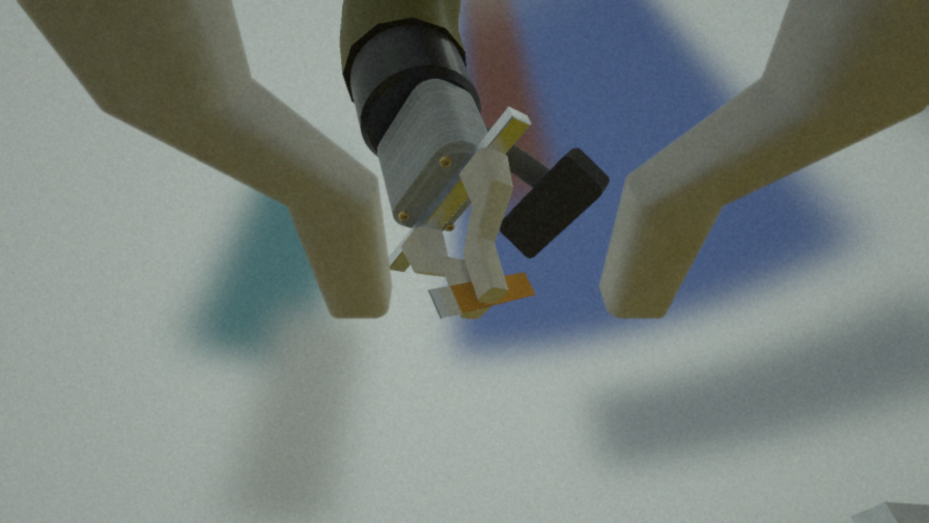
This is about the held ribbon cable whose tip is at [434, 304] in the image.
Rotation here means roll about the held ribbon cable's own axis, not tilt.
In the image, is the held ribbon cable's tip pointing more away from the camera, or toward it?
Toward

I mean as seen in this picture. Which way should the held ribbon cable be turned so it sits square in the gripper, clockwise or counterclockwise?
Counterclockwise
